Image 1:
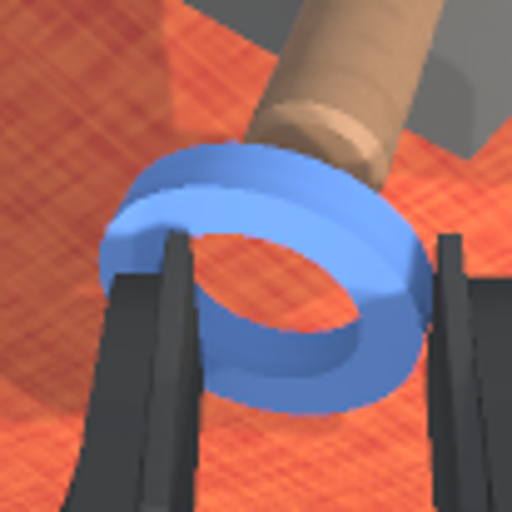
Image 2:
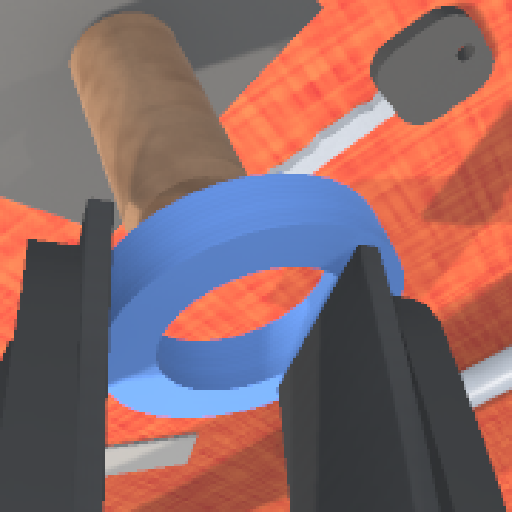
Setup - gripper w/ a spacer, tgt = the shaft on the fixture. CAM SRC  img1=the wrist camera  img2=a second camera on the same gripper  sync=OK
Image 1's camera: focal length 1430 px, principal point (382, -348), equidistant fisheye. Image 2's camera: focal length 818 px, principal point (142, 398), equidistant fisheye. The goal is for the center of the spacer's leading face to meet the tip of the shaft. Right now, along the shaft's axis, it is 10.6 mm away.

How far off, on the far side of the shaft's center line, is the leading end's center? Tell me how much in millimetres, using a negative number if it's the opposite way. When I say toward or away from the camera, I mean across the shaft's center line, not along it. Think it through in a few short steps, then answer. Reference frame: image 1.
Image 1: leading end at (275, 262), shaft at (311, 167)
Image 2: leading end at (236, 282), shaft at (193, 218)
Let g be the gap along the axis, d the offset away from image 1's camera, and s the offset to the right in image 1
s ≈ 0.1 mm
In image 1 it looks 9.1 mm out along the axis: 0.73 g + 0.68 d = 9.1
In image 2 it looks 7.0 mm out along the axis: 0.75 g - 0.47 d - 0.47 s = 7.0
Solving: g = 10.6 mm, d = 2.0 mm
So: 2.0
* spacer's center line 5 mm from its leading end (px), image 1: (259, 302)
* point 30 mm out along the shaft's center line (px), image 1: (210, 422)
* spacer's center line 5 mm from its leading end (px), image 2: (253, 326)
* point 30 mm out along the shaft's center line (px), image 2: (297, 477)
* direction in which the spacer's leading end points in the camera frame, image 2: [-0.25, -0.84, 0.48]
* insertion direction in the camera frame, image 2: [-0.25, -0.82, 0.51]
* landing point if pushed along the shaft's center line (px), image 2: (201, 204)
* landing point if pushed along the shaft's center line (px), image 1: (307, 181)
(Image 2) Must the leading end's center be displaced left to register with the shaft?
yes
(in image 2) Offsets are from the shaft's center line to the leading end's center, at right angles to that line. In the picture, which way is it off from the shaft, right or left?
right
